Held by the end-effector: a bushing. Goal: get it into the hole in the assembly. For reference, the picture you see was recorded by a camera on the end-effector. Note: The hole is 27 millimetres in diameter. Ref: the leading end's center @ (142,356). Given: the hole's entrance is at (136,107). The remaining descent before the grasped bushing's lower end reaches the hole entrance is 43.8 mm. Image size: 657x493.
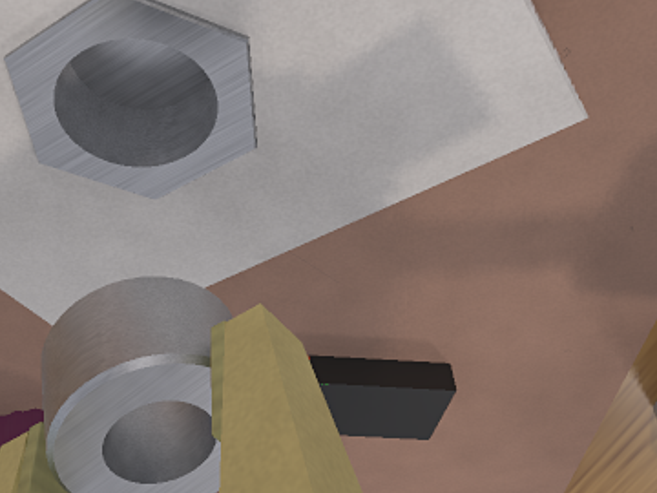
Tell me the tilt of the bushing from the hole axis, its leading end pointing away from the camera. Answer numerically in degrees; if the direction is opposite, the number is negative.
15
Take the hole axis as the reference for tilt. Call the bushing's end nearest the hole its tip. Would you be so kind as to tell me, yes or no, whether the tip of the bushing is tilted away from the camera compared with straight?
Yes
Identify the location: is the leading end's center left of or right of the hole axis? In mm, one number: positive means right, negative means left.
4
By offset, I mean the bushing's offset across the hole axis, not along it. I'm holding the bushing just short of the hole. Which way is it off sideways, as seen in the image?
Right.
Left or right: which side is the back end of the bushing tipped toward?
Right
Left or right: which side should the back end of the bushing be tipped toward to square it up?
Left
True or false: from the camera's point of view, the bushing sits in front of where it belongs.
False
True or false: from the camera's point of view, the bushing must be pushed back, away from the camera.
False
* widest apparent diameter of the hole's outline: 165 px
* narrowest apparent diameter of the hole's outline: 127 px
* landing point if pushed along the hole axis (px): (159,138)
